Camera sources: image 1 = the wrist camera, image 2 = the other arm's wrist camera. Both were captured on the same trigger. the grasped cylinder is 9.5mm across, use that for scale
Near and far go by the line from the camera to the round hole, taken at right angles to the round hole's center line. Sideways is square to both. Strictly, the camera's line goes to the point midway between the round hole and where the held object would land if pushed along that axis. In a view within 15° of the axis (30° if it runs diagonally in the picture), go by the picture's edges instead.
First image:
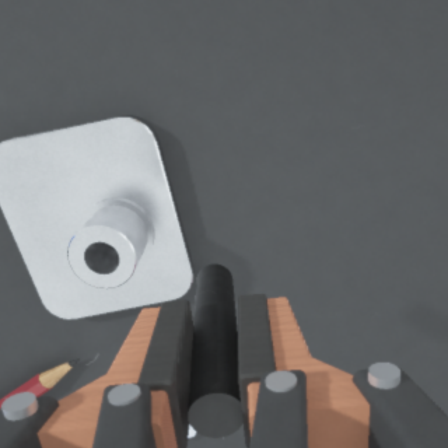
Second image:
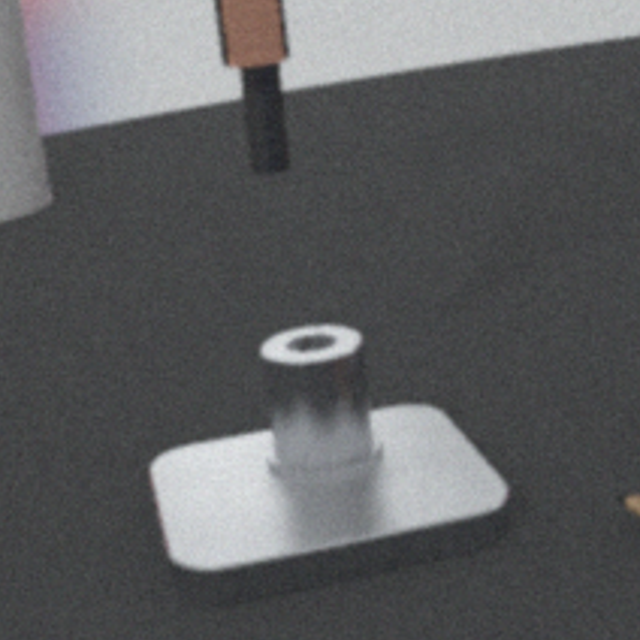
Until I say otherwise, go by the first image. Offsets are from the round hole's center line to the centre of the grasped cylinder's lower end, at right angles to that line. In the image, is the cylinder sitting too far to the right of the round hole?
Yes
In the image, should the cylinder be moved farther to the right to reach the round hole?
No
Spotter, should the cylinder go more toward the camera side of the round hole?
No
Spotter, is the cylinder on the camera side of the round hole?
Yes
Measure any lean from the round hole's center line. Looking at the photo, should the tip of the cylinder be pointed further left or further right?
It should be pointed further right.
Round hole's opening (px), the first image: (101, 258)
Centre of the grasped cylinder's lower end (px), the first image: (214, 280)
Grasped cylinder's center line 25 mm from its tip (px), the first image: (215, 328)
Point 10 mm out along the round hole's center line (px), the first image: (93, 270)
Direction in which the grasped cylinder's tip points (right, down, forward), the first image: [-0.09, -0.46, 0.88]
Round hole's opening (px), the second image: (311, 343)
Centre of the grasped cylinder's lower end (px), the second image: (270, 170)
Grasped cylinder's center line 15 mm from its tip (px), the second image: (263, 107)
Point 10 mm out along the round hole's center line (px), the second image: (305, 298)
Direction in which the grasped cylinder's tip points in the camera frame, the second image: [0.10, 0.96, 0.26]
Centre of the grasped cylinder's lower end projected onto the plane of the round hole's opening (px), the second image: (286, 294)
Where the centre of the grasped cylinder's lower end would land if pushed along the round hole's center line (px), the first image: (218, 241)
